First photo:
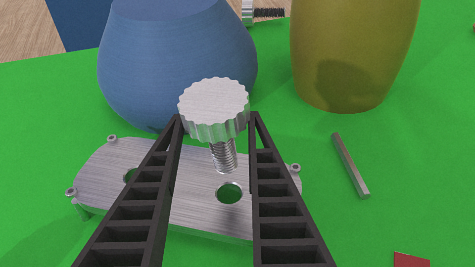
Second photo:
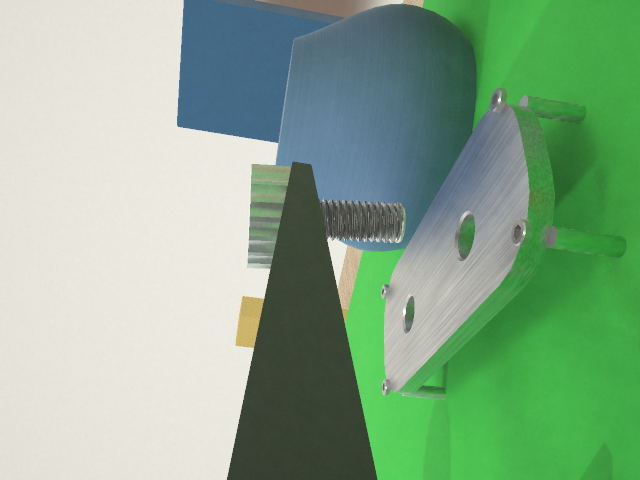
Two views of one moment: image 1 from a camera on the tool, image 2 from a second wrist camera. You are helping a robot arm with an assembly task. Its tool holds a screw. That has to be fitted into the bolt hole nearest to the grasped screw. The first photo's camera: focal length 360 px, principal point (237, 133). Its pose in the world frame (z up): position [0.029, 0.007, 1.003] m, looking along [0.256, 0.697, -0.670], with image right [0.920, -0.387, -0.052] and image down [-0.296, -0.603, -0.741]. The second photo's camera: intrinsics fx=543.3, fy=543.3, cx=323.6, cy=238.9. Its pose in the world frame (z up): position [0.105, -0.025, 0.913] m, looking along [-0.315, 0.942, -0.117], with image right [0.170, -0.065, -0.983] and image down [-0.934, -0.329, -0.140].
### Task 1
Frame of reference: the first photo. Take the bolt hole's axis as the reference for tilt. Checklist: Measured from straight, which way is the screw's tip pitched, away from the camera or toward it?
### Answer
The tip is pitched 5° away from the camera.

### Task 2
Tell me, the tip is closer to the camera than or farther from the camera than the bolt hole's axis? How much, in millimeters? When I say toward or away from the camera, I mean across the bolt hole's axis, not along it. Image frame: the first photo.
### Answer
Farther, 1.6 mm

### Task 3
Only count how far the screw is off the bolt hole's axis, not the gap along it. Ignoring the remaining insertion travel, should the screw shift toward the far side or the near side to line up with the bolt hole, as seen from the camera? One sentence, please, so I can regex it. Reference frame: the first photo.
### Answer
It should shift toward the near side.

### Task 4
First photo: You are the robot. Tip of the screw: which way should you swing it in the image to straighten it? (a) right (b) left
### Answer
b

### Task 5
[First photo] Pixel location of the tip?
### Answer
(226, 165)

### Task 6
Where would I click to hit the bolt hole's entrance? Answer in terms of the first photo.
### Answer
(229, 192)

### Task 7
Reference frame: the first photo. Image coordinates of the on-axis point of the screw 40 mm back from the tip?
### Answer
(214, 105)

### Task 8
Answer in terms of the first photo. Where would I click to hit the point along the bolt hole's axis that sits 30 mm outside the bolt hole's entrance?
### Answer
(224, 151)

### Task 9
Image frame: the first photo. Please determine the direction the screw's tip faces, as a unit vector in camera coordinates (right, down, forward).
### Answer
[0.10, 0.67, 0.73]

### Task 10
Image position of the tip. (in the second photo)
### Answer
(400, 223)

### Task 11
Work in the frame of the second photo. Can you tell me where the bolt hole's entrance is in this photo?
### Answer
(464, 235)

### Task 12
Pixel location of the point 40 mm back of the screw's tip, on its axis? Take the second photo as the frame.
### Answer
(260, 216)

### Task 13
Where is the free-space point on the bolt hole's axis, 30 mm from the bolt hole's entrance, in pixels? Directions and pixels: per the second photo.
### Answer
(363, 221)

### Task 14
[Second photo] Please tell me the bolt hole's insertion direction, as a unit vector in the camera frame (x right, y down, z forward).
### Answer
[0.98, 0.14, 0.12]

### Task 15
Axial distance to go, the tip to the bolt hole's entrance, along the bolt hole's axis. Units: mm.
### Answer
19.1 mm

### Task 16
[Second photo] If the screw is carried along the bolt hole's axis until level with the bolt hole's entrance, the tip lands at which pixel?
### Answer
(463, 232)

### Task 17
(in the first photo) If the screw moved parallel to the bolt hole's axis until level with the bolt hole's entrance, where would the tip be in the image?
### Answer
(229, 190)

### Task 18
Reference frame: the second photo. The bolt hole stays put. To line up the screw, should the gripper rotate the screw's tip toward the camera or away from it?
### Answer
Rotate the tip 2° toward the camera.
